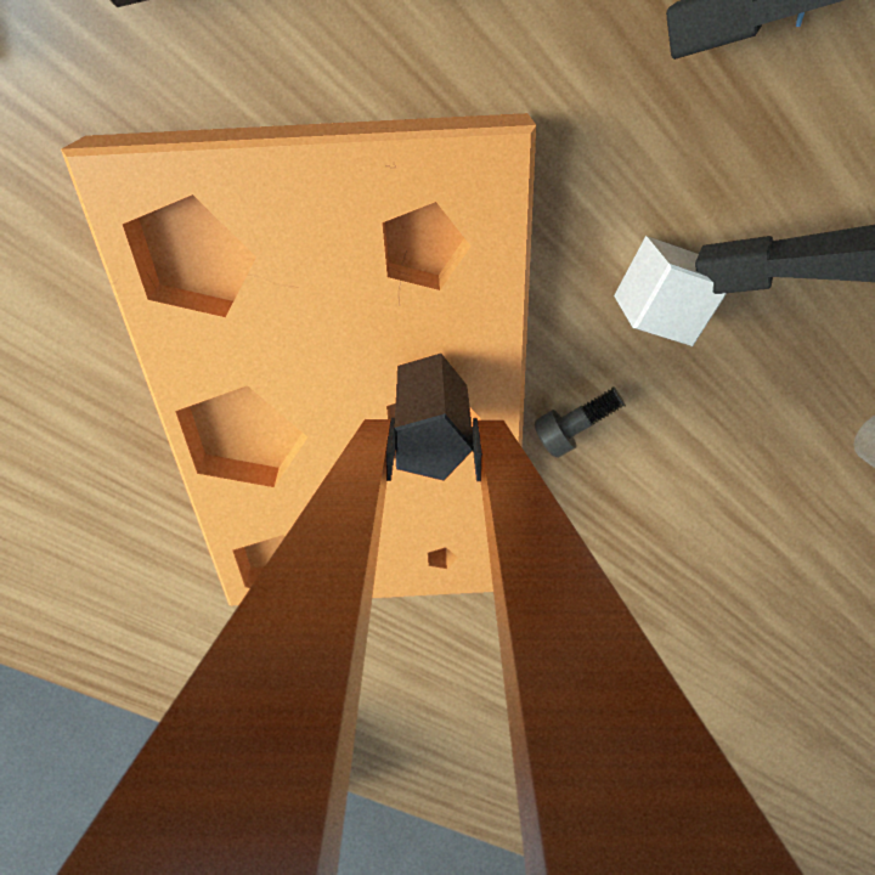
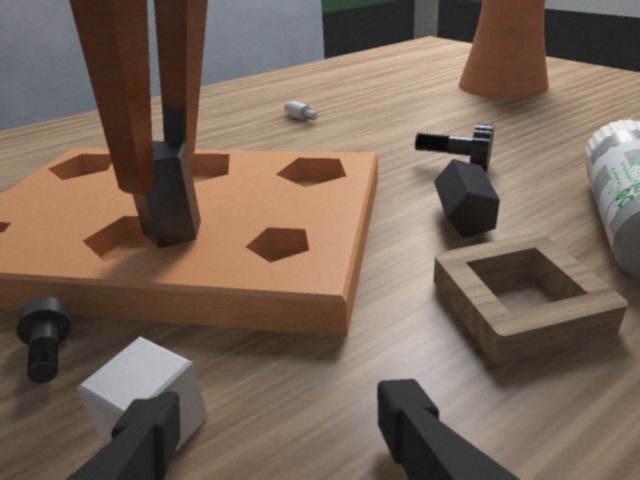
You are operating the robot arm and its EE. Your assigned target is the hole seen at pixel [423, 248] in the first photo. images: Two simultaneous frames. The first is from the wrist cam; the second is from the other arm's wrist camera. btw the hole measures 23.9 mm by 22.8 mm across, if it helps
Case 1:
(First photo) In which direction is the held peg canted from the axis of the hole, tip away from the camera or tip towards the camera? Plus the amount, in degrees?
away, 1 degree

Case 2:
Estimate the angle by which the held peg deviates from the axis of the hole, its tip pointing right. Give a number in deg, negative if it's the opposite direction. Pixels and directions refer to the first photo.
0

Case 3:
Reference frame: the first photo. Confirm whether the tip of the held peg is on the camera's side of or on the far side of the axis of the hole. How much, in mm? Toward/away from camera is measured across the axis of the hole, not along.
far side, 41.0 mm

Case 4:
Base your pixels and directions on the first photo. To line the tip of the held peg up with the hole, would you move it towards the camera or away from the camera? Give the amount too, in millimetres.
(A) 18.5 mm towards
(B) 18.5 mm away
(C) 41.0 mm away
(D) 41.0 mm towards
D

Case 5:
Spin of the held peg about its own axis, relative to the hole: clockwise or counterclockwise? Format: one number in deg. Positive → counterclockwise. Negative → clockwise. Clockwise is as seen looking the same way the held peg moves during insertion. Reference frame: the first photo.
-3

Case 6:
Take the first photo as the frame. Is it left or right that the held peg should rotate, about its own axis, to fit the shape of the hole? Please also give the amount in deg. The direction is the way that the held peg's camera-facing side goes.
left, 3 degrees
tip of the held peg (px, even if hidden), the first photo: (428, 384)
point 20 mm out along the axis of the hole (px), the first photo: (424, 279)
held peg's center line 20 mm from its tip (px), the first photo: (430, 421)
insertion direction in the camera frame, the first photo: [-0.03, -0.60, 0.80]
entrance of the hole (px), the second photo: (279, 242)
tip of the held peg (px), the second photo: (174, 233)
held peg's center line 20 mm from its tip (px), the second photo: (163, 185)
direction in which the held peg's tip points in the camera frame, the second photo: [0.03, 0.85, 0.53]
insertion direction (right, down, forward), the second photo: [0.05, 0.85, 0.52]
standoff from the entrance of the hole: 1.6 mm
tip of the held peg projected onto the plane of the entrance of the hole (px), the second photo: (175, 236)
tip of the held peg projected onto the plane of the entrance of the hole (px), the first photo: (428, 381)

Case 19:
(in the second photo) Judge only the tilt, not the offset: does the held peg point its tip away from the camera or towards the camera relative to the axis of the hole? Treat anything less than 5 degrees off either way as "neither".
neither
